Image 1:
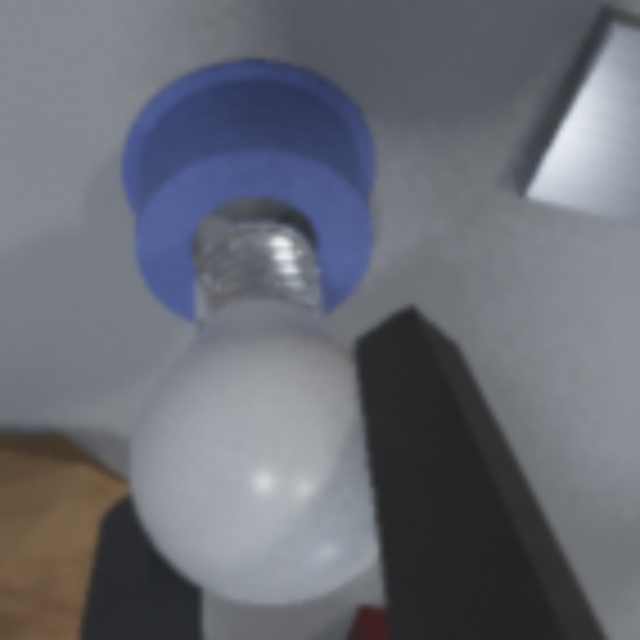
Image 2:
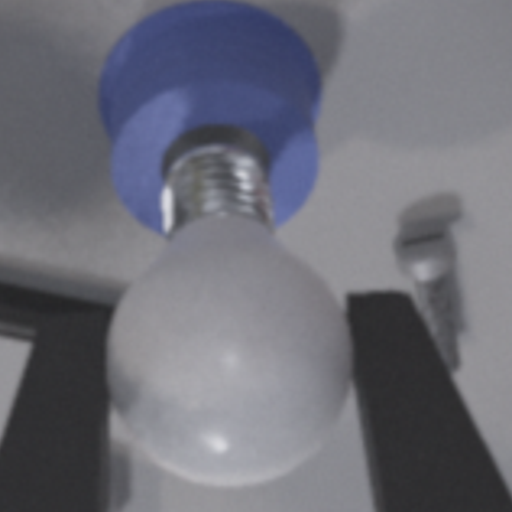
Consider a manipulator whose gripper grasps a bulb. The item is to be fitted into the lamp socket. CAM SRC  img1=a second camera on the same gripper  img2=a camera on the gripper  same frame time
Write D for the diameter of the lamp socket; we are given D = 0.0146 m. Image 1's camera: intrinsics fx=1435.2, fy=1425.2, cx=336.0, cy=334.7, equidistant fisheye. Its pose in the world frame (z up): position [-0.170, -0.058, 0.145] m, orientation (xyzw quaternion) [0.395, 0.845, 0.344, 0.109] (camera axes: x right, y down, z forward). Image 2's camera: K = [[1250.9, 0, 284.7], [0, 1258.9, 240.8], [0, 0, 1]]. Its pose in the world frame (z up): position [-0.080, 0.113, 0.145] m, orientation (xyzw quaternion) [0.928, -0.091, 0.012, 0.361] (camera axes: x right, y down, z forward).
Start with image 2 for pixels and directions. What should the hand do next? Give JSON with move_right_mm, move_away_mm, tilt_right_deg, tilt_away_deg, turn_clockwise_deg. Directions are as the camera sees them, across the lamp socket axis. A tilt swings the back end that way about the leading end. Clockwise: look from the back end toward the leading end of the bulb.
{"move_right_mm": 0.0, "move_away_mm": -0.1, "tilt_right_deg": 0, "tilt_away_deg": 0, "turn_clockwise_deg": 0}
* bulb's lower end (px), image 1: [255, 265]
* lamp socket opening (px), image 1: [254, 247]
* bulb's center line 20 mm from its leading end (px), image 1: [264, 388]
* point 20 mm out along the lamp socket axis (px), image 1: [263, 366]
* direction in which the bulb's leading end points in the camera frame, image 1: [-0.09, -0.67, 0.74]
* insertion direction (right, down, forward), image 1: [-0.09, -0.67, 0.74]
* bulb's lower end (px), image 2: [217, 184]
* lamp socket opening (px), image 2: [216, 168]
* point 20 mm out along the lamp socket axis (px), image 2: [223, 273]
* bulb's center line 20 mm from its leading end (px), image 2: [225, 293]
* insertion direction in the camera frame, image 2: [-0.09, -0.67, 0.74]
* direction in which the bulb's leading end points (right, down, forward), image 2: [-0.09, -0.67, 0.74]
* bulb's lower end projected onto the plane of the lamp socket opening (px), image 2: [216, 168]
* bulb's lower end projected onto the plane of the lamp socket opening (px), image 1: [254, 247]
